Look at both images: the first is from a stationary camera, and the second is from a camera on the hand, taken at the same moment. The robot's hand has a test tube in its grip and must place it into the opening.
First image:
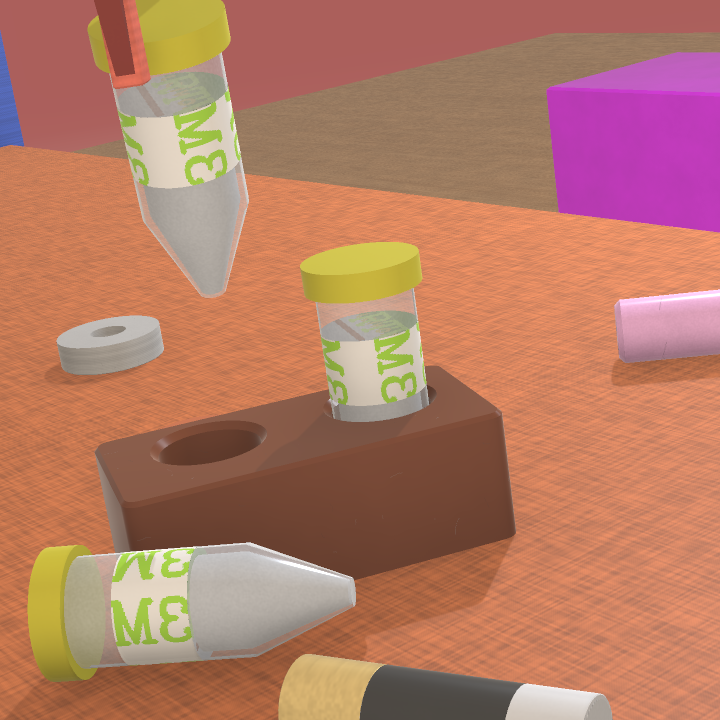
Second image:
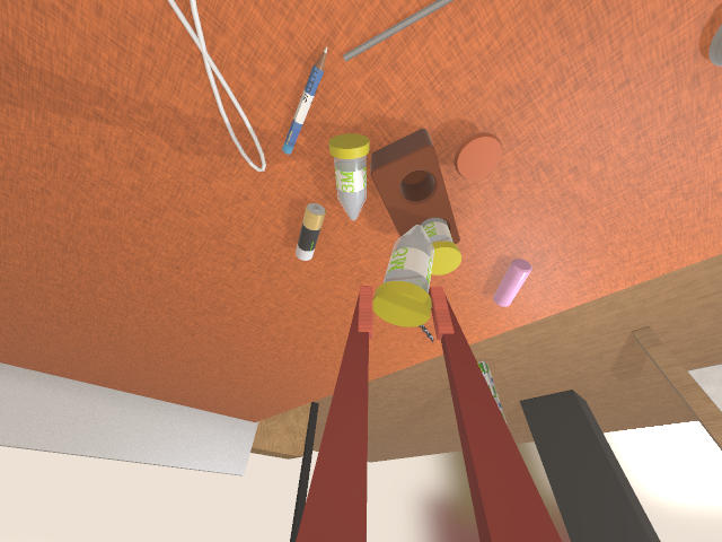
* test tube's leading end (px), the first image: x=212, y=291
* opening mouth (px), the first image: x=208, y=442
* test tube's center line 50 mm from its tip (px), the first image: x=177, y=121
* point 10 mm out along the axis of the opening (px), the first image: x=202, y=409
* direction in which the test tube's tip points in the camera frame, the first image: [0.12, 0.84, 0.53]
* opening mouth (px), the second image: x=417, y=187
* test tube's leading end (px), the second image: x=418, y=228
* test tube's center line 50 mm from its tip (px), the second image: x=407, y=275
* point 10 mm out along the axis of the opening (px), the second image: x=418, y=193
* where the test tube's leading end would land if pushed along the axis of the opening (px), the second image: x=412, y=197
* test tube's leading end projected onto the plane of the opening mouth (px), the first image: x=239, y=443

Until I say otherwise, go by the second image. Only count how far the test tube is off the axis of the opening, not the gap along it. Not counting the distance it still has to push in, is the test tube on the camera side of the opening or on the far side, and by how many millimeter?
On the far side, 8.2 mm.

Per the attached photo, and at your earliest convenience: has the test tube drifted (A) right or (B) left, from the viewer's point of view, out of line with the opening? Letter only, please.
B

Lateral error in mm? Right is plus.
-6.1 mm

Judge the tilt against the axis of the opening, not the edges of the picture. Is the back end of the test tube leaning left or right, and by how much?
Left, 14.2°

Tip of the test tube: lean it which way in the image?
Left
